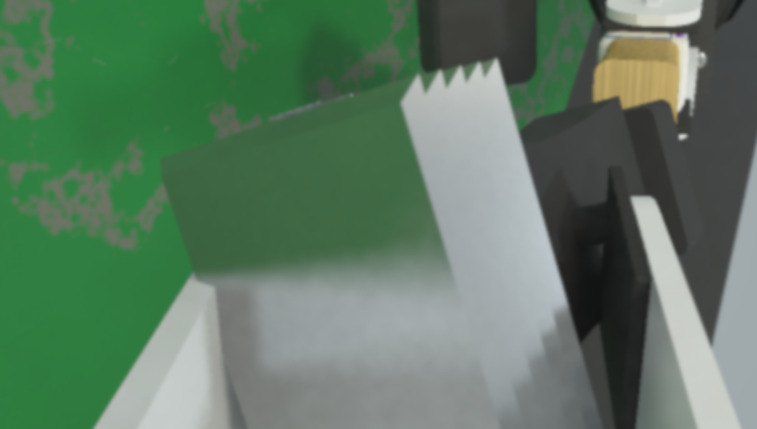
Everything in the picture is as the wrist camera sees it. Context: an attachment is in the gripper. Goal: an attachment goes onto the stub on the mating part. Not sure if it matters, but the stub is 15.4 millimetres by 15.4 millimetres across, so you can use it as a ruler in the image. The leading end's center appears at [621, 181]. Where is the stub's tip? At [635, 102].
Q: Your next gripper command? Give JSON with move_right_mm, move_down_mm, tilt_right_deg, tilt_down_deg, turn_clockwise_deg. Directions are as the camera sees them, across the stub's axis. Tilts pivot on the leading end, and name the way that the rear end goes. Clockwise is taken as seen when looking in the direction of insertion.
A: {"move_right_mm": -0.1, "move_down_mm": -3.0, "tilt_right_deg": 16, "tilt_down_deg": 3, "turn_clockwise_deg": 20}
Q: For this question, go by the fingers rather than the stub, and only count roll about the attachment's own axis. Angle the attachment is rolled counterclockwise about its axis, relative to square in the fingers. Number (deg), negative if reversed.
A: +18
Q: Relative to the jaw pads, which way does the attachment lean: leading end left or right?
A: Right
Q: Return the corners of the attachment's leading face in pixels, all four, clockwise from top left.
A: [541, 130], [669, 96], [706, 236], [577, 259]
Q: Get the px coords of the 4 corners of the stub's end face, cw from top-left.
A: [595, 58], [680, 62], [674, 145], [591, 140]
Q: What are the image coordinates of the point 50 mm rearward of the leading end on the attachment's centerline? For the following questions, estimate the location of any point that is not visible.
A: [442, 298]
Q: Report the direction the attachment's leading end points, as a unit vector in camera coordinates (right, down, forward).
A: [0.44, -0.25, 0.86]
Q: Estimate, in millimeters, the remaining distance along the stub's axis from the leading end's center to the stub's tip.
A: Unclear from nearly end-on: roughly 30 to 47 mm. A side view would help.
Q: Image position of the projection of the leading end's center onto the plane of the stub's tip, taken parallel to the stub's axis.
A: [635, 118]
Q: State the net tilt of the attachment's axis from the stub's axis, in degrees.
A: 16°
